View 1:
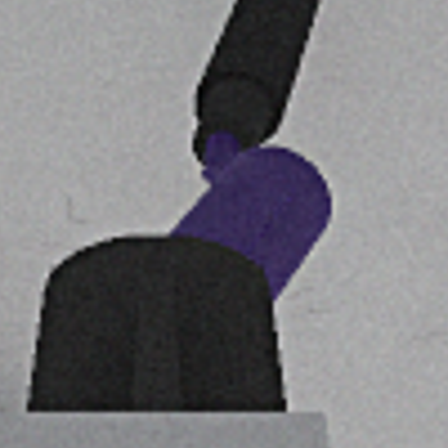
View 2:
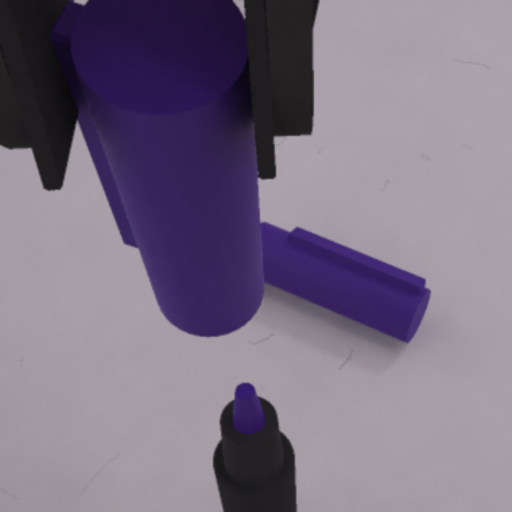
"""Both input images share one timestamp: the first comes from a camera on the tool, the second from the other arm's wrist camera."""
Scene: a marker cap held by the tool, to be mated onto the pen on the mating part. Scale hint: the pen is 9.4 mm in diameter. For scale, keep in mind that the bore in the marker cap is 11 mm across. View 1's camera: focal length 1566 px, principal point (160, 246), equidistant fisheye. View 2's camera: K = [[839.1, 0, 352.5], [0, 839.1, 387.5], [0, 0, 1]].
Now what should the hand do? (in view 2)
Swing the marker cap's tail end 12° away from the camera, pivoting on its leading end. Move the marker cap 3 mm right and 10 mm towards the camera. Then slide it straight on.
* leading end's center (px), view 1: (277, 196)
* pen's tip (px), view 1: (212, 174)
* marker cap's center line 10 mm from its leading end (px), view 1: (248, 234)
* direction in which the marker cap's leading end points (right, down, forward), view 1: [0.41, -0.47, 0.78]
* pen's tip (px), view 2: (245, 391)
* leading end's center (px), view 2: (210, 288)
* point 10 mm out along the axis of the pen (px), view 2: (239, 351)
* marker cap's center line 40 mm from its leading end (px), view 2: (170, 90)
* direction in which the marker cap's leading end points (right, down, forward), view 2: [-0.07, 0.32, 0.94]
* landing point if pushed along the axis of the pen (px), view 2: (217, 333)
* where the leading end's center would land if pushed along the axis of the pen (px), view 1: (289, 158)
